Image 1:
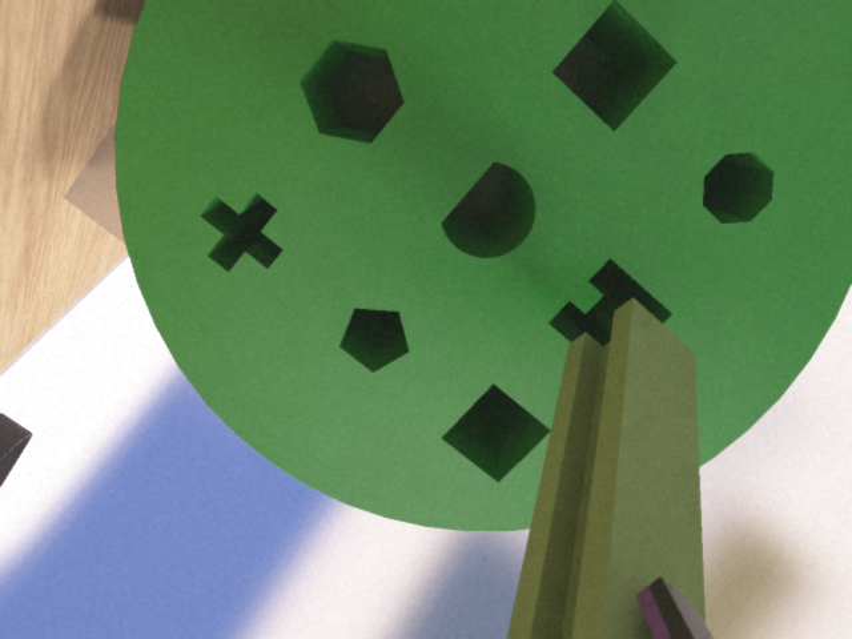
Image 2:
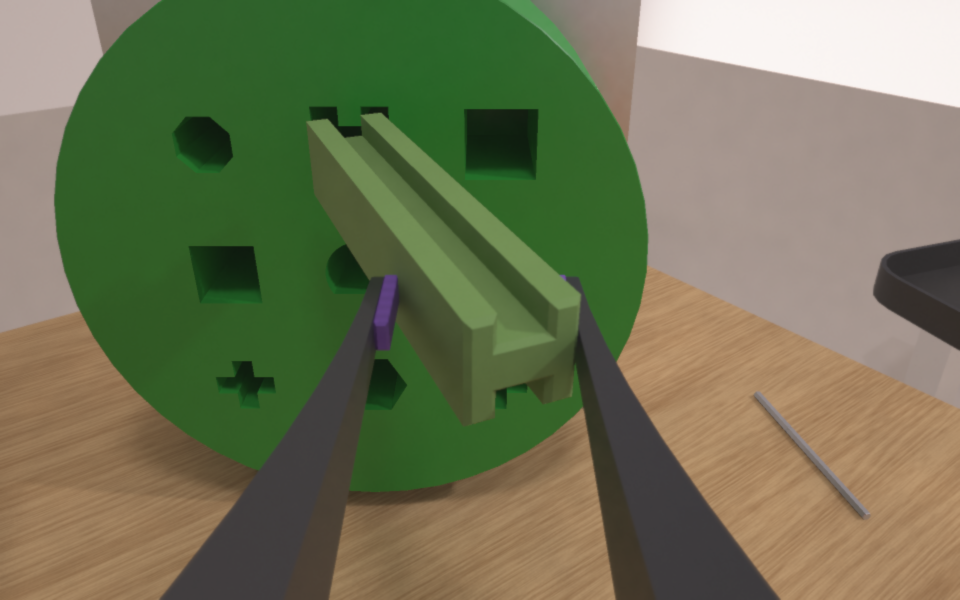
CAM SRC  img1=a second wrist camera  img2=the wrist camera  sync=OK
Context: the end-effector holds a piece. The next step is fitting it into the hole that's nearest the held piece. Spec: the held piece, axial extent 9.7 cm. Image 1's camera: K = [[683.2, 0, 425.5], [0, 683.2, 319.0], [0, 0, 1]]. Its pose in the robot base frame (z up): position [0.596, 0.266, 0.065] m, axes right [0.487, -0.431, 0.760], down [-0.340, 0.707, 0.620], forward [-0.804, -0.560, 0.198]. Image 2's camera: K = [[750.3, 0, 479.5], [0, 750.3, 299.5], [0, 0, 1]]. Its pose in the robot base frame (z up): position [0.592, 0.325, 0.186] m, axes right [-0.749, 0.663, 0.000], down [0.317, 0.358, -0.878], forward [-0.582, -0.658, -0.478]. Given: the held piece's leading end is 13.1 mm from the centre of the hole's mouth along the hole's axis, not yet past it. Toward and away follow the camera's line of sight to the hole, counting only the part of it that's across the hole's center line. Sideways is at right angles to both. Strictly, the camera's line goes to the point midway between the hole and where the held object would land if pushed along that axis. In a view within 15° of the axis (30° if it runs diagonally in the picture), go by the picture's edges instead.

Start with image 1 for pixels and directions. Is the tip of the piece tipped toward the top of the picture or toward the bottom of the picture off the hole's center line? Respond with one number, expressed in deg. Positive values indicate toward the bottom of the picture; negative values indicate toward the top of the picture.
-16

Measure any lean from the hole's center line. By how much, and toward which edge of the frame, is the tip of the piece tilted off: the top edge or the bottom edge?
16° toward the top edge

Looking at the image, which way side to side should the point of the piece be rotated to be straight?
Left

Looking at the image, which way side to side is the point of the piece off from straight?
Right

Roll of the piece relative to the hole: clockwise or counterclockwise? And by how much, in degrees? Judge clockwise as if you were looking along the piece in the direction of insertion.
0°

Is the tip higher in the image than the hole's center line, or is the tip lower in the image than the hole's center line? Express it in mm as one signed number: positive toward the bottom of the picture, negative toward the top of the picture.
2.0

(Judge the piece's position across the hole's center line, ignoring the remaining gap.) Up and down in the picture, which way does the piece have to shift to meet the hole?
Up

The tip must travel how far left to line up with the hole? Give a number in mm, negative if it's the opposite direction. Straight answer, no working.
1.1

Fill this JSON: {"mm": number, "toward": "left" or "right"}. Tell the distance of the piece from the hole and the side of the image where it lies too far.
{"mm": 1.1, "toward": "right"}

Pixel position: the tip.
(630, 346)

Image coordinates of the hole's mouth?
(610, 318)

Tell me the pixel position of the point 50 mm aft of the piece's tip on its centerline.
(614, 533)

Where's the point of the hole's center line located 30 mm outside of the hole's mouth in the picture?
(651, 366)

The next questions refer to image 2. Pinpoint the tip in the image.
(346, 152)

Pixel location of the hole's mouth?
(351, 145)

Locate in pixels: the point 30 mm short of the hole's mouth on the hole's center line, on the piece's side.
(331, 184)

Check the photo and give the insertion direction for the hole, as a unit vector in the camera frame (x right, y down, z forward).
[0.00, -0.48, 0.88]

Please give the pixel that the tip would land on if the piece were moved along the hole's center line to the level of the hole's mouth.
(354, 137)

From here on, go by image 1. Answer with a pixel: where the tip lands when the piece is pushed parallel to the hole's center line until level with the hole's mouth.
(614, 326)
